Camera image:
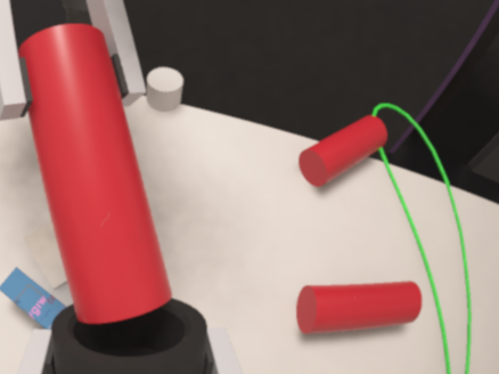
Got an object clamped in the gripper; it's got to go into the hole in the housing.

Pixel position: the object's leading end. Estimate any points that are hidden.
[124, 305]
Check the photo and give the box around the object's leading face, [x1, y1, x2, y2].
[77, 289, 172, 323]
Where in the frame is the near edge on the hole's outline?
[129, 353]
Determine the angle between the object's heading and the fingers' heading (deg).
0°
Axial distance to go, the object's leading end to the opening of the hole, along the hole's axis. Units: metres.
0.0053 m
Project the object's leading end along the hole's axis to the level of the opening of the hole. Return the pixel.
[124, 319]
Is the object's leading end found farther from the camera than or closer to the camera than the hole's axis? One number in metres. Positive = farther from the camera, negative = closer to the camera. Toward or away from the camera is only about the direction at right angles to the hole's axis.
+0.0027
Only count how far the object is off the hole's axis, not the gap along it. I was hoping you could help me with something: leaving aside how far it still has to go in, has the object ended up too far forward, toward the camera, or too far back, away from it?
back
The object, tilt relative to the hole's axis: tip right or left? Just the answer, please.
right
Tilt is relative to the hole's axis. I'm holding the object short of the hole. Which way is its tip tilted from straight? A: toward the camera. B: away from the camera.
A
